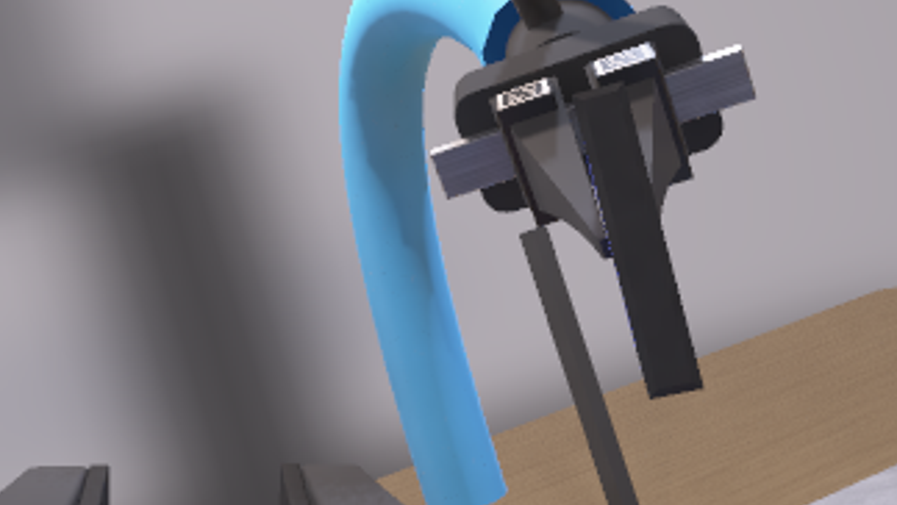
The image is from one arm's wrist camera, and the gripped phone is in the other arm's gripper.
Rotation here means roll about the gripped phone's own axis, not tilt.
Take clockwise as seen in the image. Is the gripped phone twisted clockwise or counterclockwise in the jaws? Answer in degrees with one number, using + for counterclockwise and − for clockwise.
-4
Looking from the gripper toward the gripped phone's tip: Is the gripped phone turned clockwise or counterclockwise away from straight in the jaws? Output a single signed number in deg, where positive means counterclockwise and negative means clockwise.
+4
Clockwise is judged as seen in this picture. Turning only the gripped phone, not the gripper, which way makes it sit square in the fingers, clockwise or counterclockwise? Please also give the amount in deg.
4 degrees counterclockwise
